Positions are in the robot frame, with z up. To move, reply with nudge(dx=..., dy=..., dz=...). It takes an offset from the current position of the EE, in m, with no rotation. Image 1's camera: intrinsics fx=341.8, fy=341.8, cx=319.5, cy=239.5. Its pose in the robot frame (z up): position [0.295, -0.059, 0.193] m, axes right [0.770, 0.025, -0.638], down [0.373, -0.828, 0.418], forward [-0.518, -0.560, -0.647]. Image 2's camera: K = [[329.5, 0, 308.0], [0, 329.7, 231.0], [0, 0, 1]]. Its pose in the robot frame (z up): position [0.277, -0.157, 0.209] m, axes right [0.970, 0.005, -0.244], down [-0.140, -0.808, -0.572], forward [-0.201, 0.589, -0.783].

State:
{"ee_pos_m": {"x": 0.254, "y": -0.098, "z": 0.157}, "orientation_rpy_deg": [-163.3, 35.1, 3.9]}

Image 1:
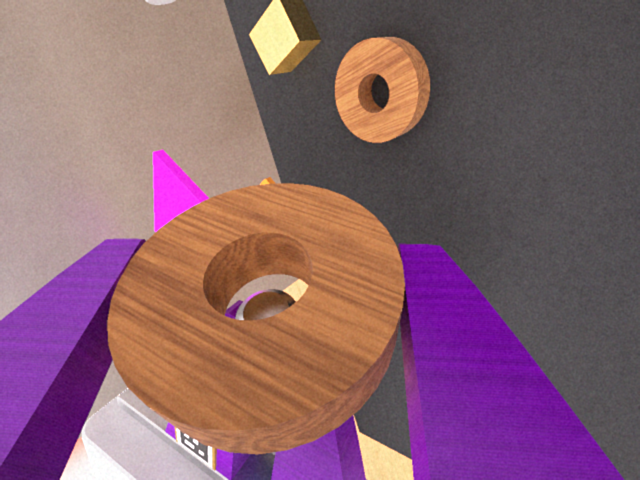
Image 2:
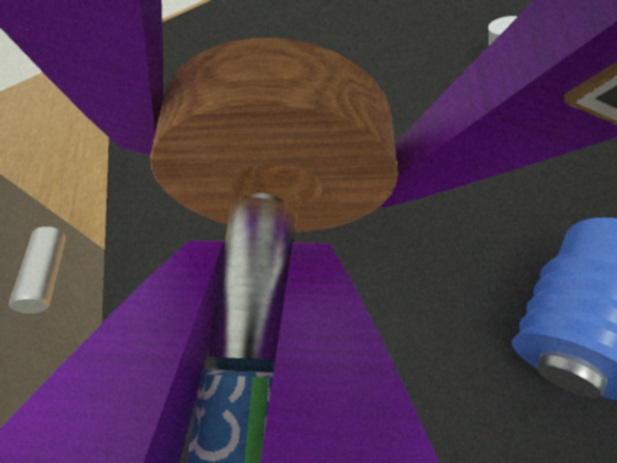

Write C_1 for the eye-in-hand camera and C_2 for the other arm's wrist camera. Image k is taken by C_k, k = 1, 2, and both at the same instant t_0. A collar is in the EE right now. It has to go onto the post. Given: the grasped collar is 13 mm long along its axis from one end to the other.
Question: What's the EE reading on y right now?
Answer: -0.098 m
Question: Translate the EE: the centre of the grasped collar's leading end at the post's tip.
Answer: nudge(dx=-0.003, dy=-0.003, dz=-0.001)
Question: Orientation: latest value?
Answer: [-163.3, 35.1, 3.9]
